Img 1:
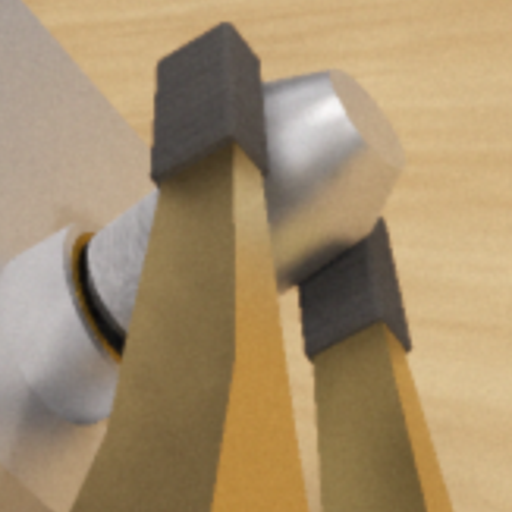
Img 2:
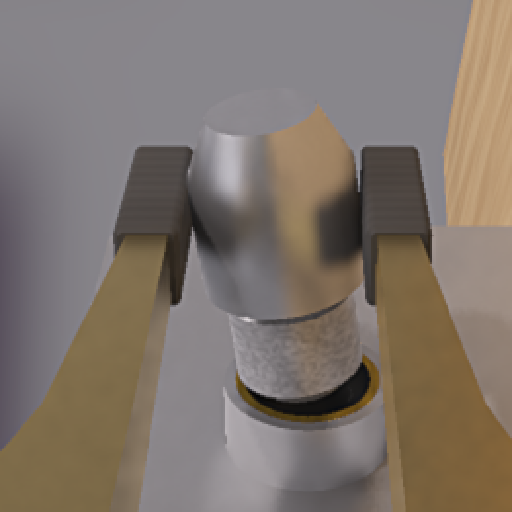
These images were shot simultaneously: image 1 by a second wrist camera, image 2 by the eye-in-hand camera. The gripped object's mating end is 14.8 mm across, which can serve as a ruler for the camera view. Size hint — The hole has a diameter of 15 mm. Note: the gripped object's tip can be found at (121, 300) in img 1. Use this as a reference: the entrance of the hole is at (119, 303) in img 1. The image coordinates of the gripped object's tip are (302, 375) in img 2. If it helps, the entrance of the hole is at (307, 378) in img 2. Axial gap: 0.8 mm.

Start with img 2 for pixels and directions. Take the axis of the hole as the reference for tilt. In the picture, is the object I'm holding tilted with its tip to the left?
No
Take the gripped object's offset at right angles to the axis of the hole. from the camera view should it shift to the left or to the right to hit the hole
to the right
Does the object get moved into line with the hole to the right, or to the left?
right
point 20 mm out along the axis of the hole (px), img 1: (272, 217)
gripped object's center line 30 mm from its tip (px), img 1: (334, 143)
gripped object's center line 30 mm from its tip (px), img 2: (266, 148)
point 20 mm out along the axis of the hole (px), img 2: (307, 230)
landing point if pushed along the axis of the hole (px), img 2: (302, 381)
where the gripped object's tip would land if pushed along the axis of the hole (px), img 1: (115, 303)
